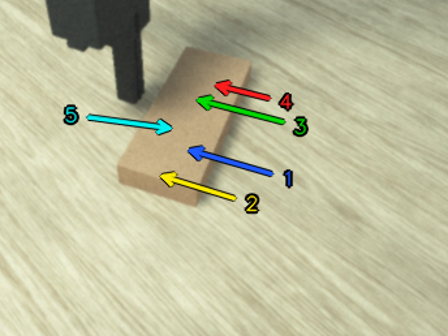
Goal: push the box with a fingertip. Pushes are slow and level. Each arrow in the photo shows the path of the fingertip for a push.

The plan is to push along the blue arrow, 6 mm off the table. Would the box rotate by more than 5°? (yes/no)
yes
